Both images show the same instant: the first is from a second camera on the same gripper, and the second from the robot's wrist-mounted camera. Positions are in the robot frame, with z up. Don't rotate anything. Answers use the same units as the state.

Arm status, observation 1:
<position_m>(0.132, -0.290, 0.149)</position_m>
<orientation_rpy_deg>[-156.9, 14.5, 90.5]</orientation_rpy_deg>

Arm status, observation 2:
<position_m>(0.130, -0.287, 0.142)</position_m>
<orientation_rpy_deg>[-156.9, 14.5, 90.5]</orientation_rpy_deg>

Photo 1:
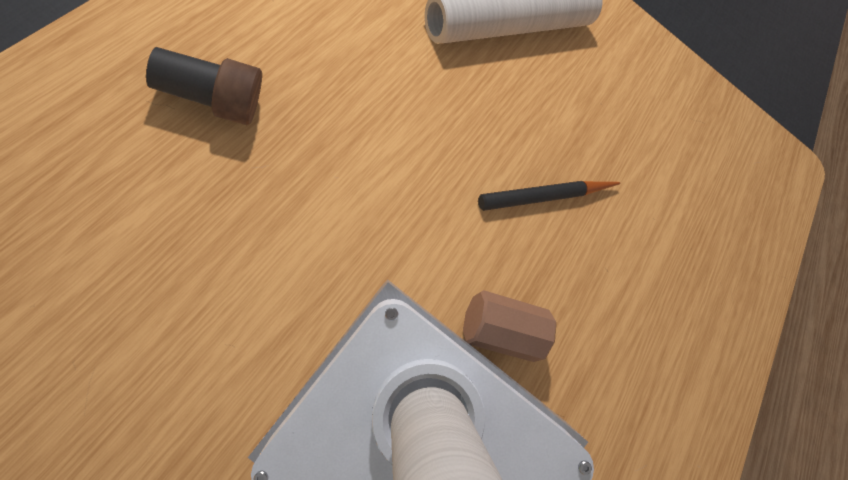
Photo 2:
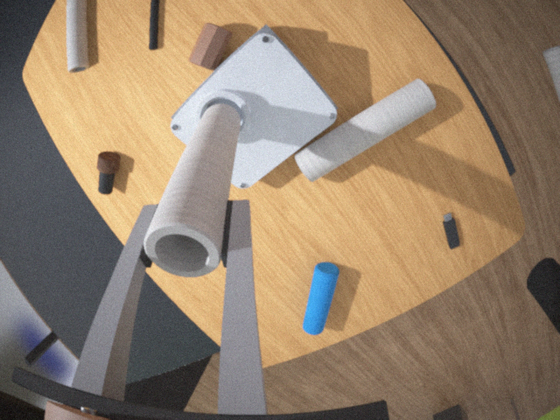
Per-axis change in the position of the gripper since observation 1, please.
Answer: (-0.002, 0.003, -0.007)

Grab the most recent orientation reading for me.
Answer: [-156.9, 14.5, 90.5]
